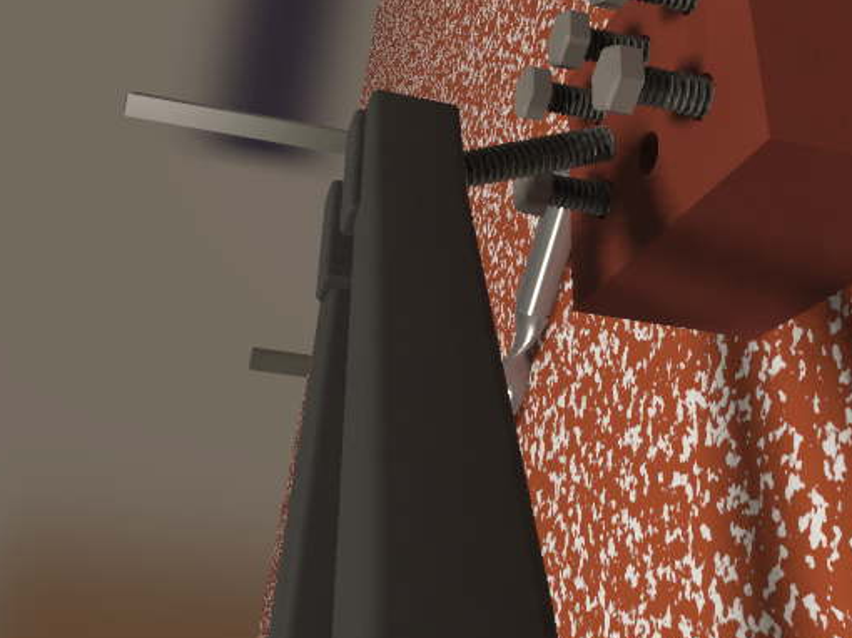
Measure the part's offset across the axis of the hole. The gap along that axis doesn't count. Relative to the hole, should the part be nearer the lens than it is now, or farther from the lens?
Farther
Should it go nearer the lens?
No
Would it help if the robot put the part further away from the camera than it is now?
Yes
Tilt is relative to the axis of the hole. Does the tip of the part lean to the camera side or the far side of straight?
It leans to the far side, by 7°.
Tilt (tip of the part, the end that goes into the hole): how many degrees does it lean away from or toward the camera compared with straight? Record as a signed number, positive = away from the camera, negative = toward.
7°
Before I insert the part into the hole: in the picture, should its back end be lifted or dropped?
Lifted
